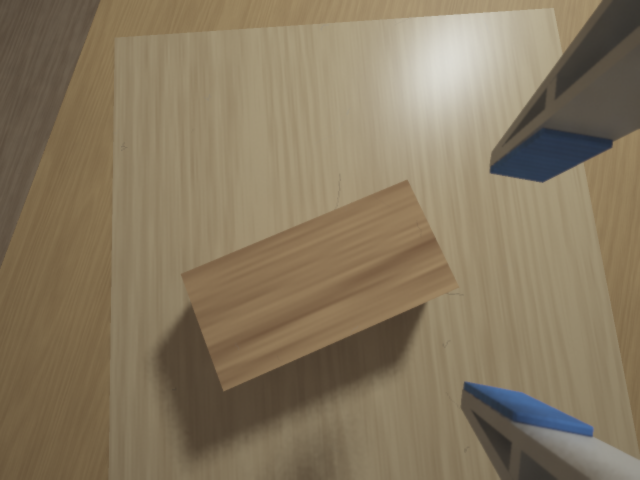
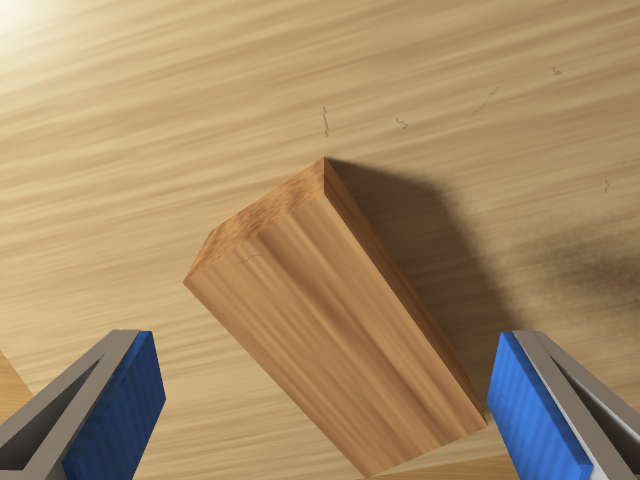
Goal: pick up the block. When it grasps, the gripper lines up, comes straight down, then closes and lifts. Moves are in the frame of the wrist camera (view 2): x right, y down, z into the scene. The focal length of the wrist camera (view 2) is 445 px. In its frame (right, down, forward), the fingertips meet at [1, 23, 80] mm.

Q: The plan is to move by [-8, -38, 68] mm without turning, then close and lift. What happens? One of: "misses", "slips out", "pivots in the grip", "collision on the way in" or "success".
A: slips out
